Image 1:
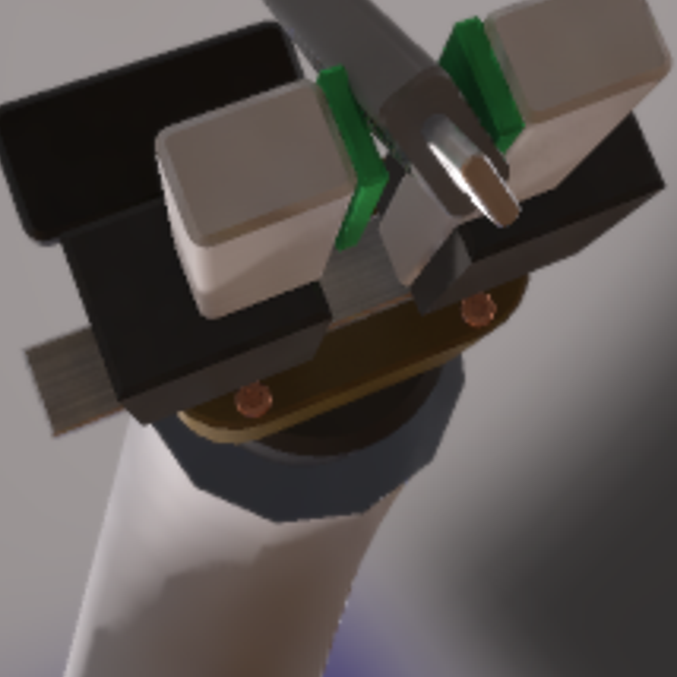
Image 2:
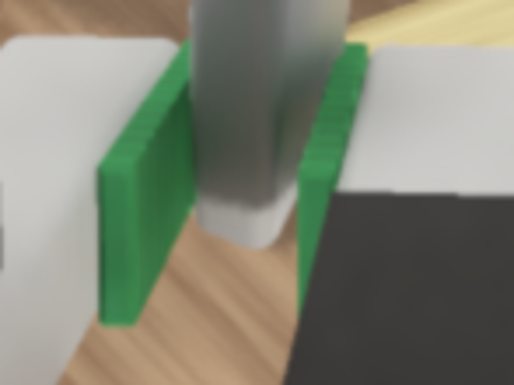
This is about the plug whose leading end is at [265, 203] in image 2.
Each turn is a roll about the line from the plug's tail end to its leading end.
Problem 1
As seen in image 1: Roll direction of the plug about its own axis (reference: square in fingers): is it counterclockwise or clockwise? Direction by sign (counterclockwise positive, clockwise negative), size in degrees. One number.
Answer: 19

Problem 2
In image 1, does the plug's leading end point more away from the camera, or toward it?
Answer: toward
